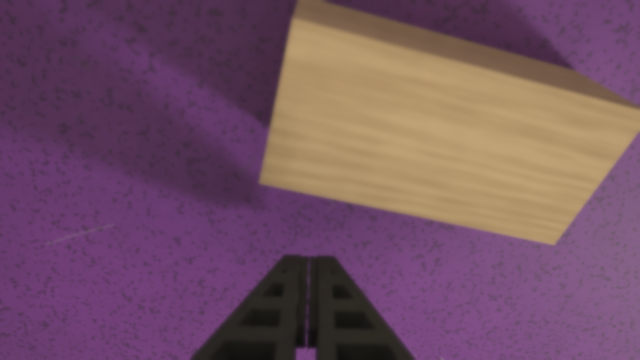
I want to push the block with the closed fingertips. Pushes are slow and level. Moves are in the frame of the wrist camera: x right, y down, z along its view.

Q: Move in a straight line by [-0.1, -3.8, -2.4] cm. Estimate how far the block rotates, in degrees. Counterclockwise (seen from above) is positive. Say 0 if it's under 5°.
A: -30
